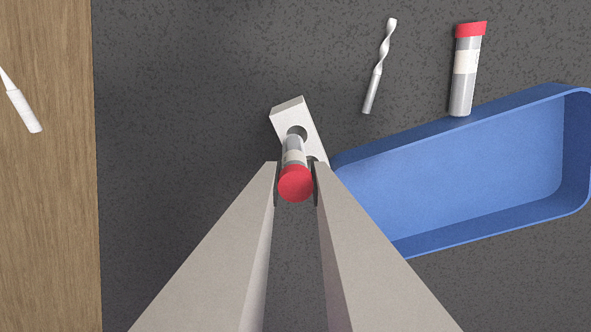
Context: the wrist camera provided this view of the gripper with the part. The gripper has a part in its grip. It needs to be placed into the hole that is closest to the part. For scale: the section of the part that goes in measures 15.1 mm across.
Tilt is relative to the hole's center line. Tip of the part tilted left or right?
Left
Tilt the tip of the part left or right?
Right
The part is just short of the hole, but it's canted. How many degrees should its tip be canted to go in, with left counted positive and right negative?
-2°
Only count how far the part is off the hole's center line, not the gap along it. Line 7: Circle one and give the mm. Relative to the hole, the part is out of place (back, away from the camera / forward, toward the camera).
Back, away from the camera, 2.9 mm
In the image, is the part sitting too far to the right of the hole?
No
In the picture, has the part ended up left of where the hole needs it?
Yes
